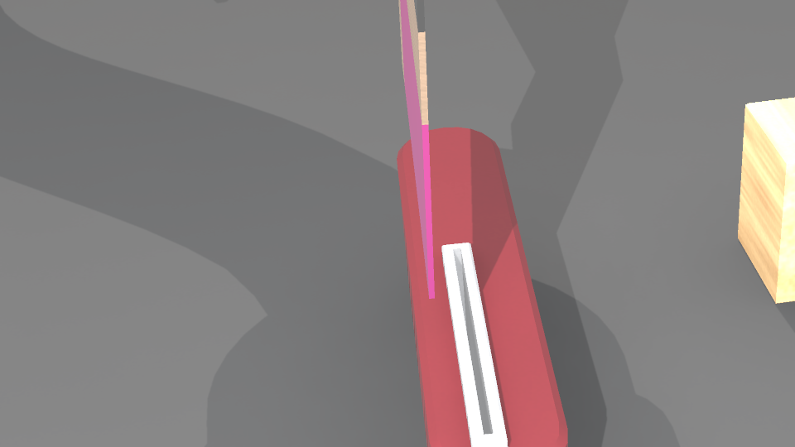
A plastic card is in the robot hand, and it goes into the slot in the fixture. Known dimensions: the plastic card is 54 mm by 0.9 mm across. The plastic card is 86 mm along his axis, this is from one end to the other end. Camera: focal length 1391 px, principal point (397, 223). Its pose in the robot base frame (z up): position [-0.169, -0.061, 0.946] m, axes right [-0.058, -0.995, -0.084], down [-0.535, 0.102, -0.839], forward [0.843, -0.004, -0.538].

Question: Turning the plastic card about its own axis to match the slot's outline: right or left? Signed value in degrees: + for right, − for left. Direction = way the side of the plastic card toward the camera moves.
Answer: 0
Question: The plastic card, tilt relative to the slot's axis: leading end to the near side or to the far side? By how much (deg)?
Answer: 18° to the far side
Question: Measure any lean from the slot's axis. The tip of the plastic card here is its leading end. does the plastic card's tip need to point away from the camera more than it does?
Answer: no
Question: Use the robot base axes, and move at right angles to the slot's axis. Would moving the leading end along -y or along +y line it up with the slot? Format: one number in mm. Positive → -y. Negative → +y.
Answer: 7
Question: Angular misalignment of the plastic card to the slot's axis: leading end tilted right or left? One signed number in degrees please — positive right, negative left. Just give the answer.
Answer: -2
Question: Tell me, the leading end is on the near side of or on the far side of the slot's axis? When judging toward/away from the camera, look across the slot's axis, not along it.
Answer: far side
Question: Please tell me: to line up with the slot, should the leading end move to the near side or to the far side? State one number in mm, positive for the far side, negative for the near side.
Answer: -8
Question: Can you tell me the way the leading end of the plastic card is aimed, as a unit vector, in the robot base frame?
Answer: [0.32, 0.02, -0.95]
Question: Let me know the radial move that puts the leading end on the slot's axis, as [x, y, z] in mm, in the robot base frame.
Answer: [-7.9, -6.9, 0.0]
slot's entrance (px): (471, 332)
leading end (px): (417, 172)
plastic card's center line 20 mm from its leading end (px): (413, 91)
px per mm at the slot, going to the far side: 3.4
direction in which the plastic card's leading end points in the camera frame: [0.04, 0.63, 0.78]
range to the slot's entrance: 25.0 cm
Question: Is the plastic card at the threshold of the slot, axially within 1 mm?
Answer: no
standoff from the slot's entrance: 29 mm
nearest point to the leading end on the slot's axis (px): (461, 192)
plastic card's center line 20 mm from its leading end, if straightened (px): (408, 68)
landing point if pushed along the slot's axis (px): (429, 310)
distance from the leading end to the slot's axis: 10 mm
